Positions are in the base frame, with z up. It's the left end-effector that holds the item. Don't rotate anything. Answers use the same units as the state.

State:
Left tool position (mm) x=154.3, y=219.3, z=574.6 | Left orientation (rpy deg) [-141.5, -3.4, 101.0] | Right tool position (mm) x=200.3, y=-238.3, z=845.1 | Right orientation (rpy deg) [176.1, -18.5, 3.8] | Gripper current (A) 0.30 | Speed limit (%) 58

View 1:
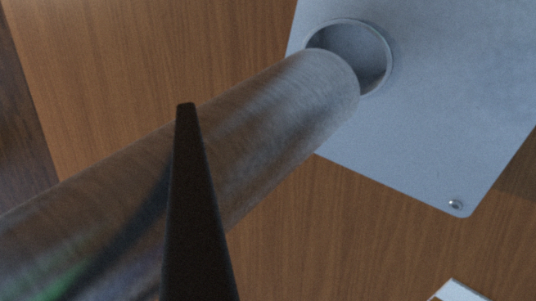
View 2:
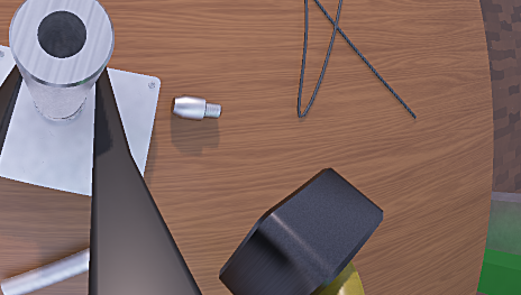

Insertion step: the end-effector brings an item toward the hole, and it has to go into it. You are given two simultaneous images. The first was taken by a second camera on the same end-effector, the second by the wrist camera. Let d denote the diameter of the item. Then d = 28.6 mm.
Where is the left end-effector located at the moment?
x=154.3, y=219.3, z=574.6

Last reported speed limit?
58%

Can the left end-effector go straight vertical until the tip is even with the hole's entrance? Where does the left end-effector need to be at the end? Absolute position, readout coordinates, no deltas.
x=154.3, y=219.3, z=546.9
